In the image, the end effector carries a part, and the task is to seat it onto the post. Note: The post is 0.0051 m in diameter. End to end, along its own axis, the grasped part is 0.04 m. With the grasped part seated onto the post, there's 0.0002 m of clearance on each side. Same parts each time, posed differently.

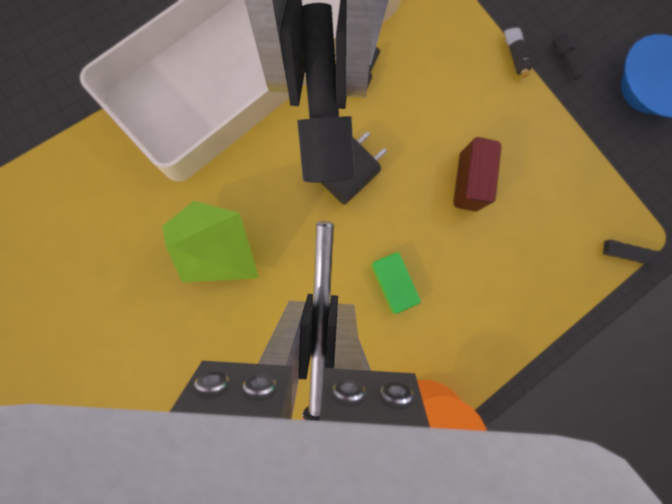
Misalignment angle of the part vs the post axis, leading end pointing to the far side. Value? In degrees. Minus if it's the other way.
-1

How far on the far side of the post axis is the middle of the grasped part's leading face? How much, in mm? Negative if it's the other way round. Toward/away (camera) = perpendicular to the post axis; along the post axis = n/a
-1.1

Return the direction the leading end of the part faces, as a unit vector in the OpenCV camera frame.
[0.07, 0.96, 0.28]

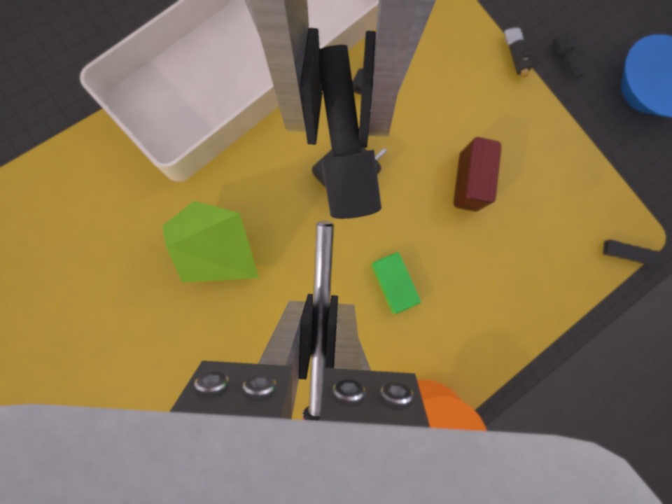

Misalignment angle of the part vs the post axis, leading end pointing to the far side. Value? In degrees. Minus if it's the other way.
-1

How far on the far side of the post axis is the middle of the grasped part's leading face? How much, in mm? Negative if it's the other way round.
-2.5

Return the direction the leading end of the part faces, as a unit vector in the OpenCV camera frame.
[0.15, 0.95, 0.27]

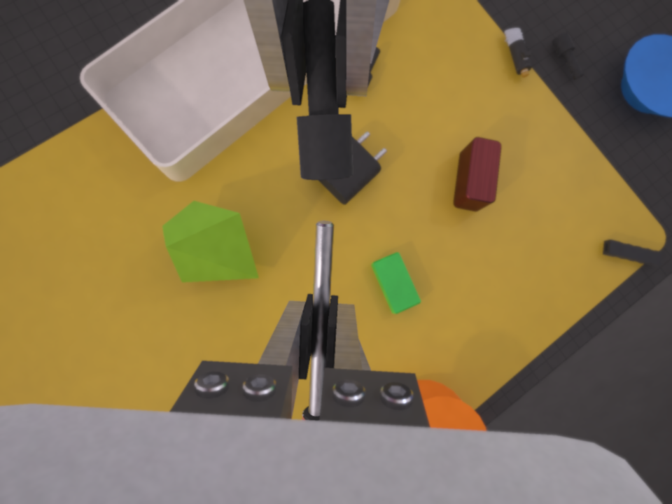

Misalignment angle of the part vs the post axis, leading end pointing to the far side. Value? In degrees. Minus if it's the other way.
-1

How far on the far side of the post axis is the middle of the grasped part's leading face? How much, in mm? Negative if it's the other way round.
-1.4

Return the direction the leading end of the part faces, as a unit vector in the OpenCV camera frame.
[0.04, 0.96, 0.28]
